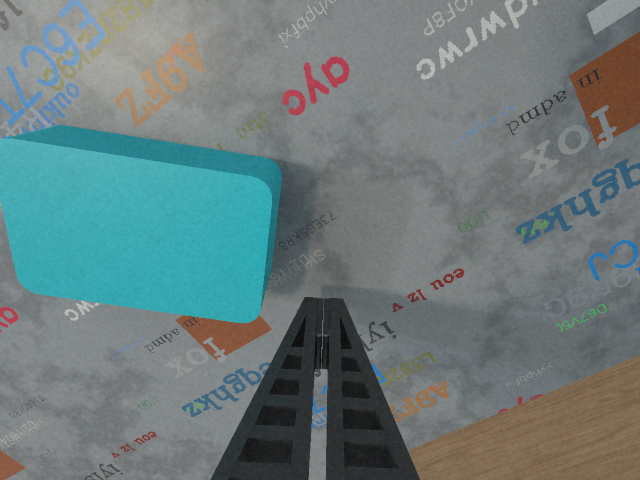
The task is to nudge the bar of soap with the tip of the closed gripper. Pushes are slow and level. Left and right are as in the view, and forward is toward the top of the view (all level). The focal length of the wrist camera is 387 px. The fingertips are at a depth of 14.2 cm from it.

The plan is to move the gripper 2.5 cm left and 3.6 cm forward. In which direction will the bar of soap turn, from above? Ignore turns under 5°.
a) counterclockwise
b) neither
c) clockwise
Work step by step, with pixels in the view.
The push goes from [323, 314] to [246, 221].
In the view, it goes mostly up.
The center of mass is at [153, 225].
The push's line passes right of the center of mass.
Pushing up, right of the center of mass, turns it counterclockwise.
Answer: a

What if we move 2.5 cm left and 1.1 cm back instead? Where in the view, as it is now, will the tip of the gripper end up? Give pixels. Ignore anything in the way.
[257, 337]

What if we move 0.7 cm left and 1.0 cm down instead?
[306, 298]
